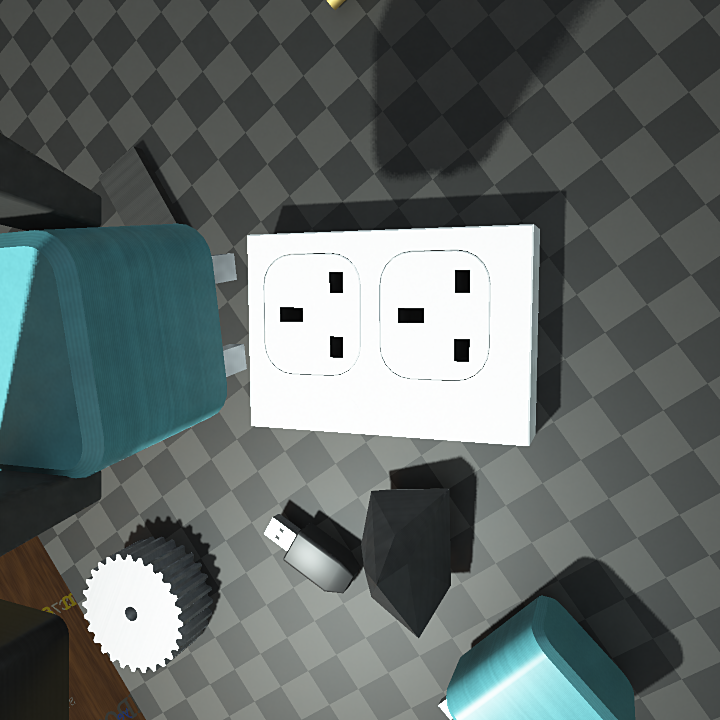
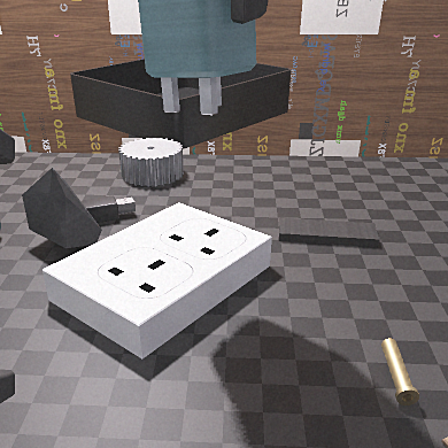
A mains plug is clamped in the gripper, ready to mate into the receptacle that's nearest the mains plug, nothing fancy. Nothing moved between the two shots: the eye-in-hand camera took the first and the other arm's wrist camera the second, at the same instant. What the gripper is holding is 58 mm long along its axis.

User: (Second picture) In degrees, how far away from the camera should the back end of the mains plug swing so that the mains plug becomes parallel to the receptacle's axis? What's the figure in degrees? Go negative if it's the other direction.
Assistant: -7
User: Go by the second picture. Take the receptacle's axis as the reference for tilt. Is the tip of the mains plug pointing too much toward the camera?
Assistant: Yes
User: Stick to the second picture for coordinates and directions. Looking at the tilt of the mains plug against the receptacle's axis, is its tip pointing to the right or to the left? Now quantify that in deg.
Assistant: 3° right
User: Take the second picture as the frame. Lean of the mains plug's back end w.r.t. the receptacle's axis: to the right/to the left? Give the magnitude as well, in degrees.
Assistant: 3° left
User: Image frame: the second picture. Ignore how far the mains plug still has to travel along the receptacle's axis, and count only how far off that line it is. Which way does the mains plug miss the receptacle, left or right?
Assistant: right
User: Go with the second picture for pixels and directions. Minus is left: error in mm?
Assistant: 1.0 mm
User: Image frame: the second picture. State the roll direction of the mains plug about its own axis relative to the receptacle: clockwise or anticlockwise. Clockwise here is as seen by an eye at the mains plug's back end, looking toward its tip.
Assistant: Anticlockwise
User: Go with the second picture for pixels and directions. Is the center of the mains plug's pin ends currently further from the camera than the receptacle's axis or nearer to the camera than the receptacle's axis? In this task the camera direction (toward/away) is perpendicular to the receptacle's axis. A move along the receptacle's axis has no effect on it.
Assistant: Nearer
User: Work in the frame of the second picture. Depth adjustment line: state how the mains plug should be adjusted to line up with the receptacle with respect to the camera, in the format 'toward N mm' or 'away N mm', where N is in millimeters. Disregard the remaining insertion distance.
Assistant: away 3.0 mm
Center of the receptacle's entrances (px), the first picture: [311, 314]
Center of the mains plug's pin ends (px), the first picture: [202, 312]
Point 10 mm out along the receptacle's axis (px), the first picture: [298, 315]
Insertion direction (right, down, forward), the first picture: [0.35, -0.09, 0.93]
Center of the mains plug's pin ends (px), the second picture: [203, 109]
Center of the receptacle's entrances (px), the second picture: [203, 237]
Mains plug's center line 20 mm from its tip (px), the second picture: [200, 62]
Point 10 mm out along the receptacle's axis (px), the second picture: [202, 220]
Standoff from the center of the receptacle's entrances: 6.90 cm
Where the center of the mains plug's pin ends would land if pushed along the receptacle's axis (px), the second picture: [204, 240]
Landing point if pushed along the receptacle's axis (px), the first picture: [315, 306]
